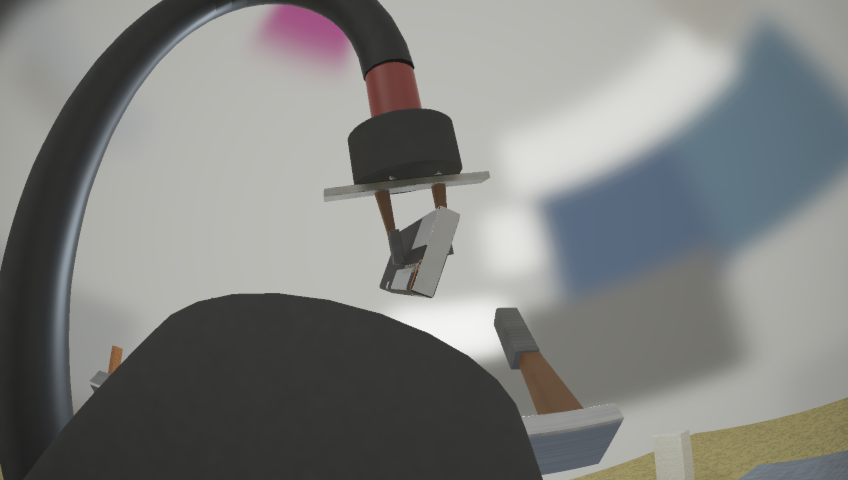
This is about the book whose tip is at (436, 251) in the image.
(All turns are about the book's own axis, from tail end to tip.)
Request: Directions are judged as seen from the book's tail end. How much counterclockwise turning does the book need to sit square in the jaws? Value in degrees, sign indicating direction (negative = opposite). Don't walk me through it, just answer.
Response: -31
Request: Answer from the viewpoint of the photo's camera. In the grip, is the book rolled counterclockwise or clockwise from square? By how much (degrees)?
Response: clockwise, 31°
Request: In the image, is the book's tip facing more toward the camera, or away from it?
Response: toward
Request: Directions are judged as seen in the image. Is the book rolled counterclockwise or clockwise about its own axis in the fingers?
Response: clockwise
